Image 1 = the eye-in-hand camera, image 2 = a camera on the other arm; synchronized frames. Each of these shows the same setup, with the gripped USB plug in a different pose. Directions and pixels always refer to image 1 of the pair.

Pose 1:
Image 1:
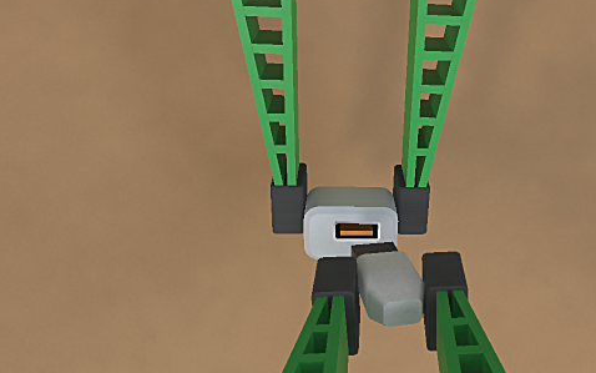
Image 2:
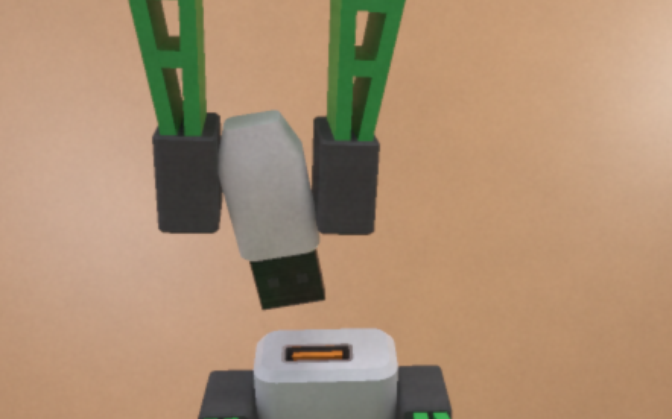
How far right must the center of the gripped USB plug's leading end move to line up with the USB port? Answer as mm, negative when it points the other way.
-4.0
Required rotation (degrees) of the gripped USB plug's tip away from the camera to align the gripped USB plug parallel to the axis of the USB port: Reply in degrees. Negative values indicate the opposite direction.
-2
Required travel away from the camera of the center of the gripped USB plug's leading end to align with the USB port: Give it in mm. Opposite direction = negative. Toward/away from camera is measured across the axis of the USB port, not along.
-0.5
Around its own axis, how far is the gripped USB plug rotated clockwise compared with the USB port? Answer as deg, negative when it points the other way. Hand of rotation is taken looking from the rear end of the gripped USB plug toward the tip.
-1
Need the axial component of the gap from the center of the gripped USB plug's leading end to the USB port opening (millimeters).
12.1 mm

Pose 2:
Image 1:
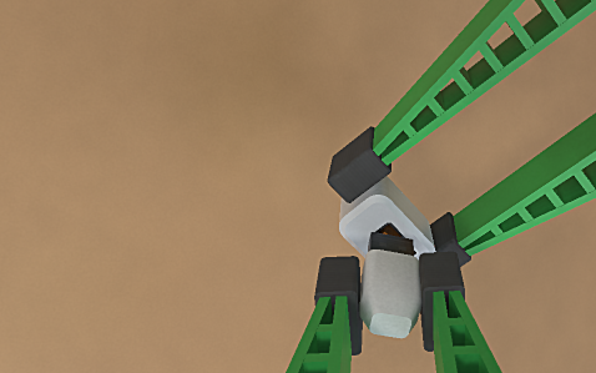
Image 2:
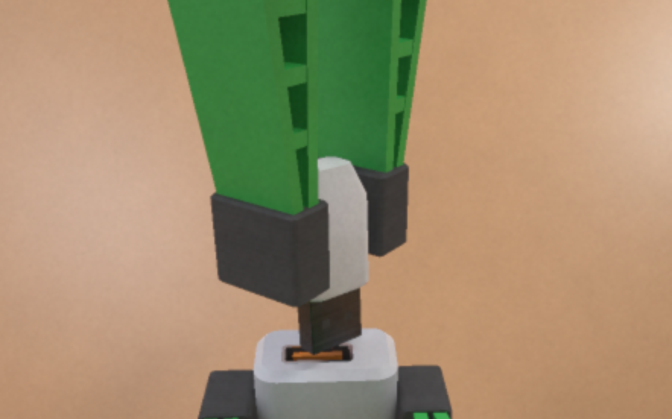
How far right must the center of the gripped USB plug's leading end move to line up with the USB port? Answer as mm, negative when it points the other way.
1.5
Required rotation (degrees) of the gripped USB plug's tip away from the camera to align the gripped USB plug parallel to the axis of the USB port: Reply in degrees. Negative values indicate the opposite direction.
4
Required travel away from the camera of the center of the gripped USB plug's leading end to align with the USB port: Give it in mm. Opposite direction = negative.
2.3
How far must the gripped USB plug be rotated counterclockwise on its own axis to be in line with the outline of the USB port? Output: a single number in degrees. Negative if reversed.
-37
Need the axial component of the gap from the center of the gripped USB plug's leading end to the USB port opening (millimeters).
2.7 mm
